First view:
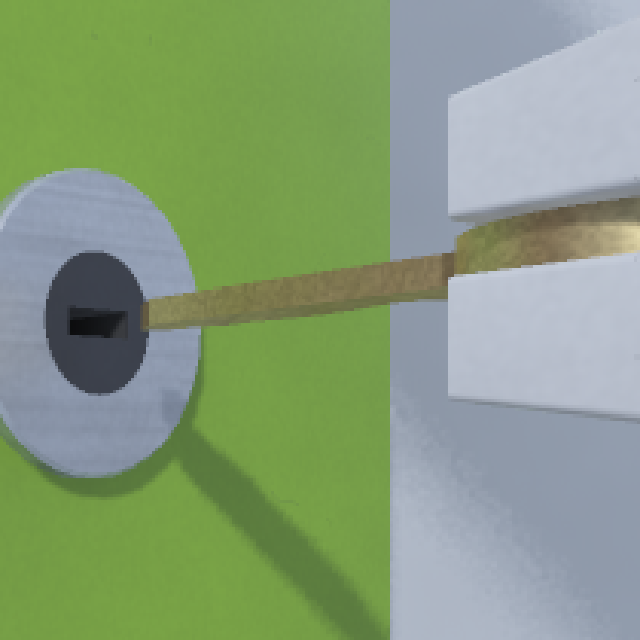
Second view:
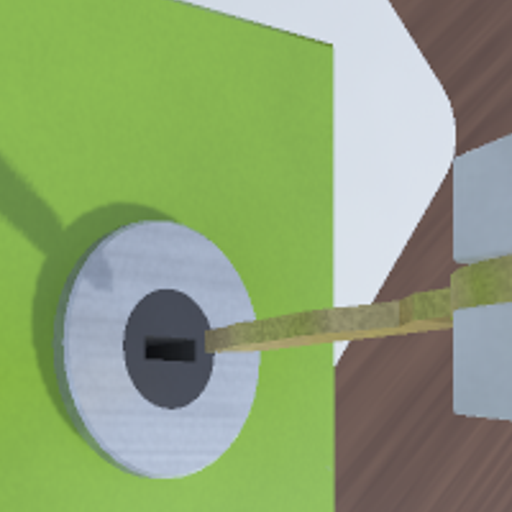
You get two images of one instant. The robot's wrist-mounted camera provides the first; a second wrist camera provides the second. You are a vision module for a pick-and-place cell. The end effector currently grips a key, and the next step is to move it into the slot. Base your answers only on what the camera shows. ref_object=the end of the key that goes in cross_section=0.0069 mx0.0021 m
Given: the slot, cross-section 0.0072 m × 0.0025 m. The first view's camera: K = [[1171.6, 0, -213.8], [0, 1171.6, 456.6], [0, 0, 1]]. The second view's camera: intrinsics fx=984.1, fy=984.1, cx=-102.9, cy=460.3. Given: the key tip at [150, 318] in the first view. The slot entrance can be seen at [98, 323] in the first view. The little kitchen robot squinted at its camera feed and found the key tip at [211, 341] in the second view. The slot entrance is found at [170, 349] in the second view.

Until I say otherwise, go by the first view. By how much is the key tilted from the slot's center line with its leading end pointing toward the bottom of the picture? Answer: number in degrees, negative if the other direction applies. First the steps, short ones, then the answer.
Leading end at [150, 318]
20 mm back along its center line: [374, 287]
If it were straight, that would be at [373, 288]
The difference has a component of 0.9 px toward the top of the picture
At about 14.35 px/mm, that's 0.9 / 14.35 = 0.1 mm
Its tail end leans asin(0.1 / 20) = 0° that way
Answer: 0
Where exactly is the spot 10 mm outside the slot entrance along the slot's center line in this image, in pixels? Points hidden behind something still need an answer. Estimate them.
[188, 311]
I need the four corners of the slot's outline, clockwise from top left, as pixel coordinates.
[68, 306], [127, 311], [127, 339], [68, 335]
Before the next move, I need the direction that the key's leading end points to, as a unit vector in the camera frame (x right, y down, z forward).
[-0.52, 0.00, 0.86]
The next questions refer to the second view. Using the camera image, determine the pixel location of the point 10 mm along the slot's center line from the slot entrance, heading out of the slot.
[242, 338]
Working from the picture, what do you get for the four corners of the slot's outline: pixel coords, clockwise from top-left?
[143, 335], [195, 339], [195, 362], [143, 359]
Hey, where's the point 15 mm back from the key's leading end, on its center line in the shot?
[339, 324]
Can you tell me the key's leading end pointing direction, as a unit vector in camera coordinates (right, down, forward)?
[-0.46, 0.00, 0.89]
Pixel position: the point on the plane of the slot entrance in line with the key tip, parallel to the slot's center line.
[169, 347]
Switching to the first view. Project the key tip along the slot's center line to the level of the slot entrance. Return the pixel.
[98, 324]
